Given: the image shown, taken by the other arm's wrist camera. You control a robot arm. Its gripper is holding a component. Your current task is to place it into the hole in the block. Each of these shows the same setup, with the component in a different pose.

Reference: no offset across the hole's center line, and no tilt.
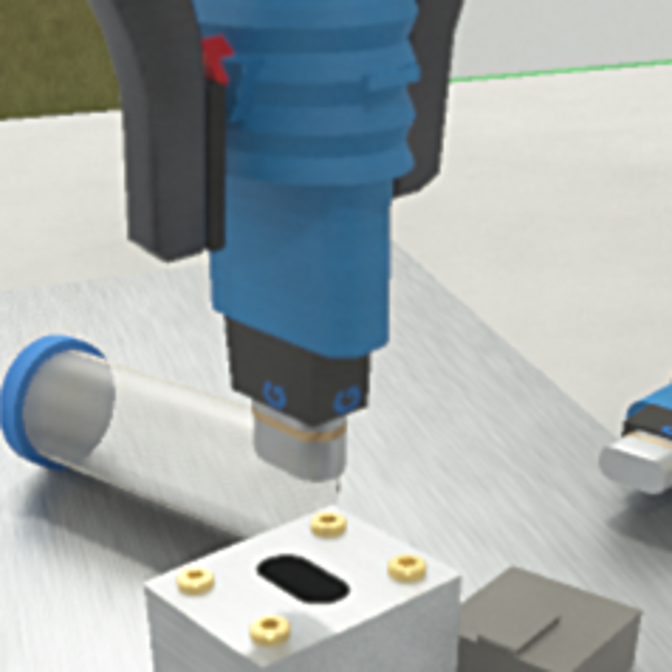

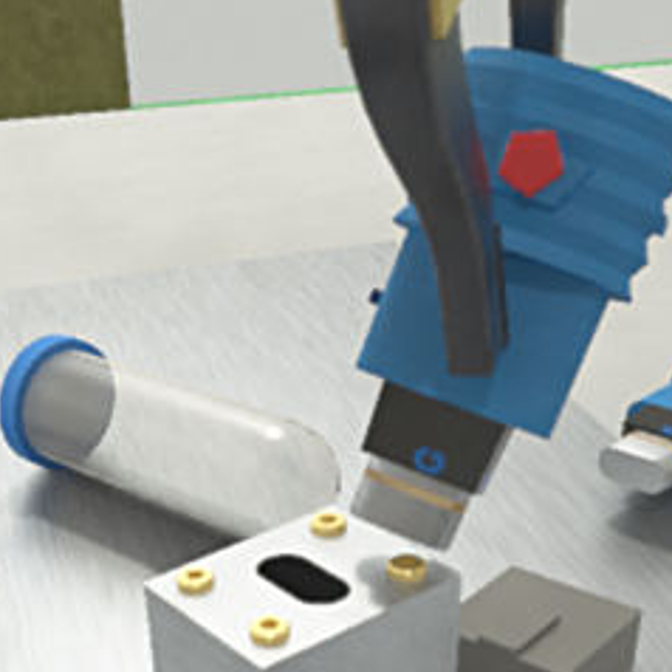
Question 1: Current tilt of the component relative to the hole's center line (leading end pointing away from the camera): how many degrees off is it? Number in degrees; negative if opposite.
-22
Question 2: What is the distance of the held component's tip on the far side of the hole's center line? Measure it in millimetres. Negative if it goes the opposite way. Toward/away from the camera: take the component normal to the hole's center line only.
5.2
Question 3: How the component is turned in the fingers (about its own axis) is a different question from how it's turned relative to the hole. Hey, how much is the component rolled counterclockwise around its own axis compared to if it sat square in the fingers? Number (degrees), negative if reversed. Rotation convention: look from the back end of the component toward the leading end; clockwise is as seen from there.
-12

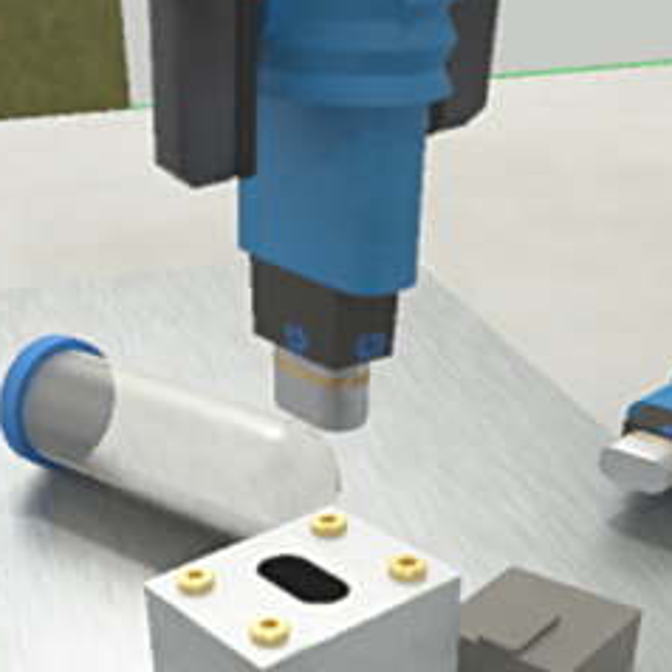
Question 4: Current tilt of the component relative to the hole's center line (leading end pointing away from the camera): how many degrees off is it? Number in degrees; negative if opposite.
-1
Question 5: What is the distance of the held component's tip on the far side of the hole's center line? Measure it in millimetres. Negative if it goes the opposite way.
-2.1
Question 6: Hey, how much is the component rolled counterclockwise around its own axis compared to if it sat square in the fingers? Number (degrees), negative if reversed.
0

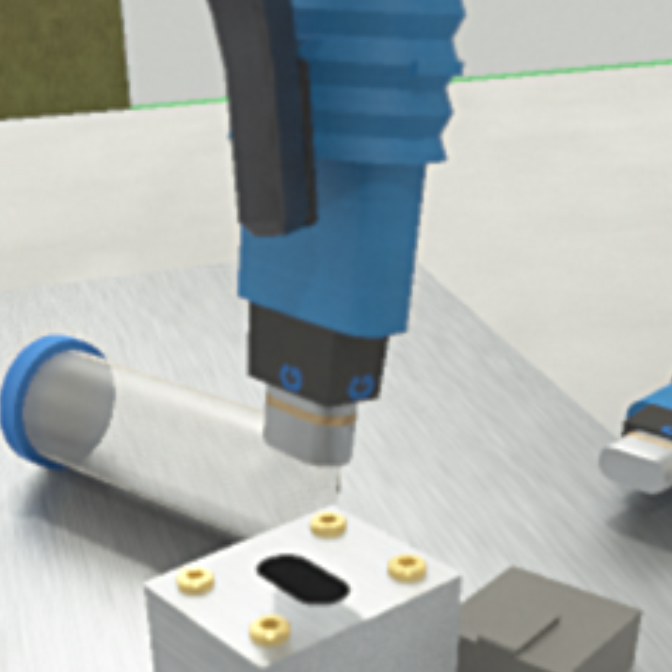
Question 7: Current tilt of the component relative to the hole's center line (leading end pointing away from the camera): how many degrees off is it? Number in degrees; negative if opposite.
-7
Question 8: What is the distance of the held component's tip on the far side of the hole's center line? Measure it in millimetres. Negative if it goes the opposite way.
6.1
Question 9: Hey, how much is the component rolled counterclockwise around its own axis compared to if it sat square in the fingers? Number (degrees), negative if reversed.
-26

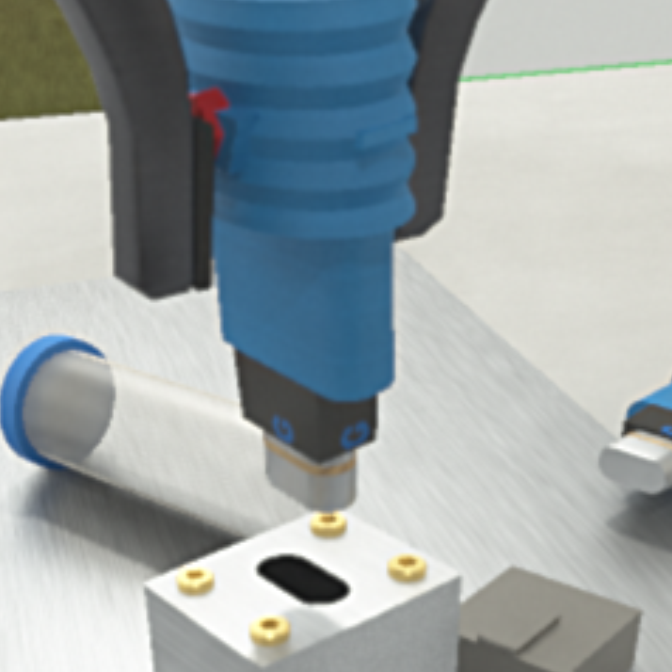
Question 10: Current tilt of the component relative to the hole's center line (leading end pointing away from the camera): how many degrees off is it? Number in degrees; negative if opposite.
4
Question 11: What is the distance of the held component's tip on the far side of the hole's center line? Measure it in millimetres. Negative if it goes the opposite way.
-1.7
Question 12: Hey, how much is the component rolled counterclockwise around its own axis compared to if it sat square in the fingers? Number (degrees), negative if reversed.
0

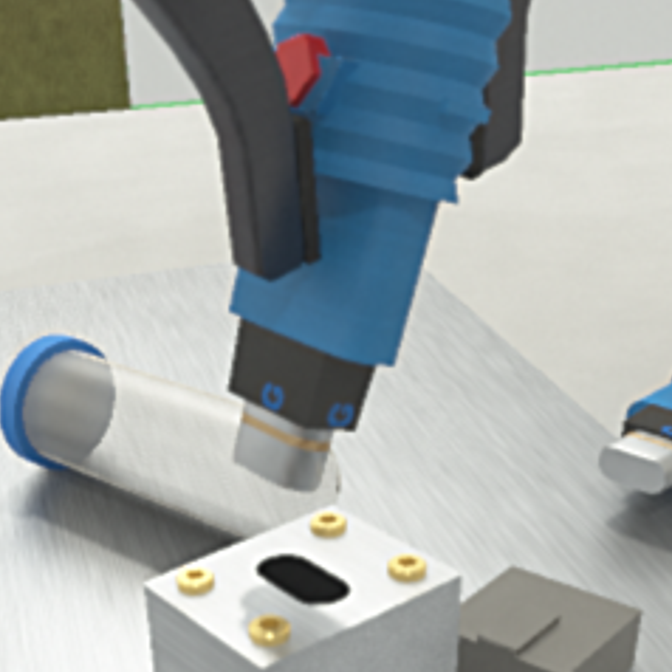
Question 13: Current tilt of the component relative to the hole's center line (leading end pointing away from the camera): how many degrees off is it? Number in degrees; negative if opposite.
-12
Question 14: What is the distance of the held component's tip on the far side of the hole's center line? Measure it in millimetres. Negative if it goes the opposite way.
3.7
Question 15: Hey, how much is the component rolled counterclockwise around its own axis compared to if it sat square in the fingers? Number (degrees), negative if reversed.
0

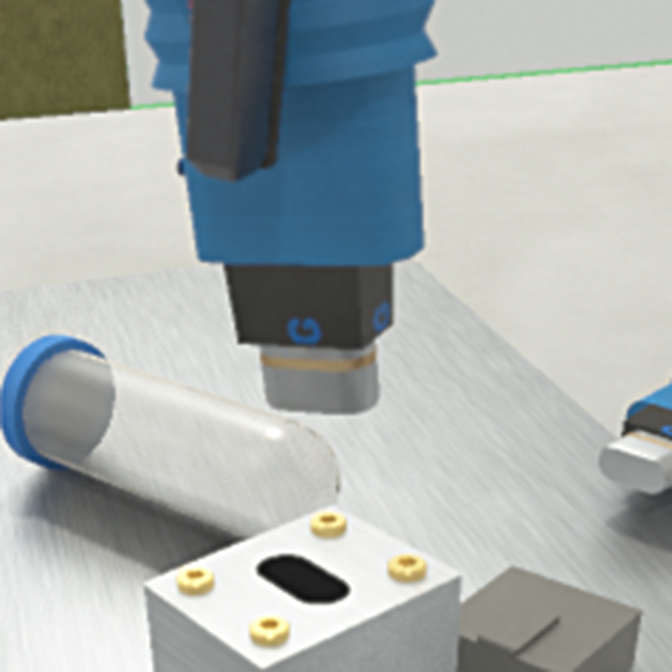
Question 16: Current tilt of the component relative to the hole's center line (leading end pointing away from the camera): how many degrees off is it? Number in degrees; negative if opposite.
-1
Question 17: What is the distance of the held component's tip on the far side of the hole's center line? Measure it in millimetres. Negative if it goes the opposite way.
-3.5
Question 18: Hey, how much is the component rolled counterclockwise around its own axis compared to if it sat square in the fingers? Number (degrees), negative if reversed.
0

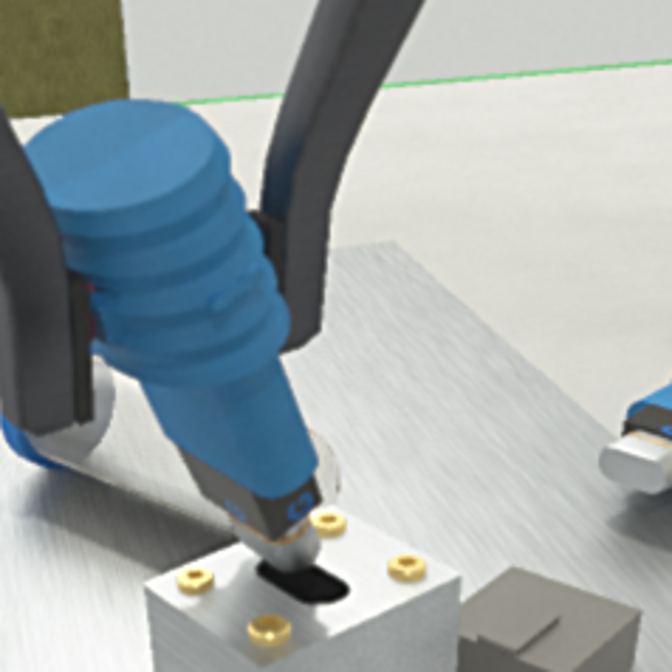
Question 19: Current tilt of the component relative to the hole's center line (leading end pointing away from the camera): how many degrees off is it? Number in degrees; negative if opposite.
14
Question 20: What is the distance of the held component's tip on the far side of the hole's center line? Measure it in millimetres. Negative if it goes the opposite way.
4.1
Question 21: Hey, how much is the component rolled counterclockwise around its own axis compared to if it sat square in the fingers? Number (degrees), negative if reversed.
-1
